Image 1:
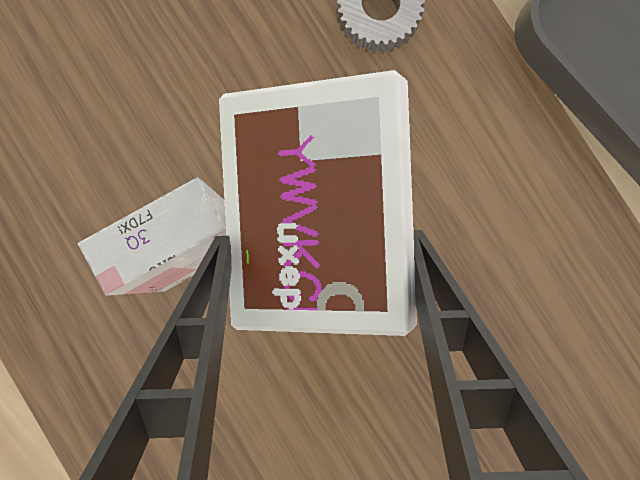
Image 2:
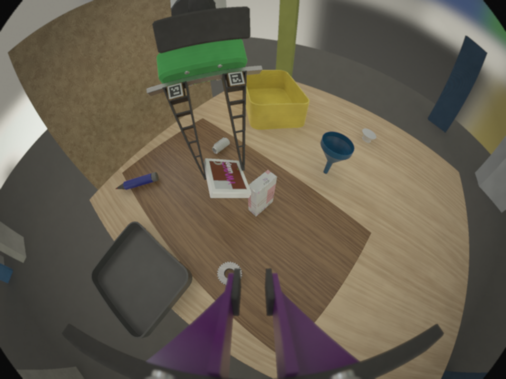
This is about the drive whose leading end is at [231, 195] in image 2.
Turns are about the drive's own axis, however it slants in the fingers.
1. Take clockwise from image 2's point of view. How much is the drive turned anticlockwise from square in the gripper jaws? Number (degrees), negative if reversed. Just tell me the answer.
-23

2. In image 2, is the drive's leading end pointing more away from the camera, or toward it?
Toward
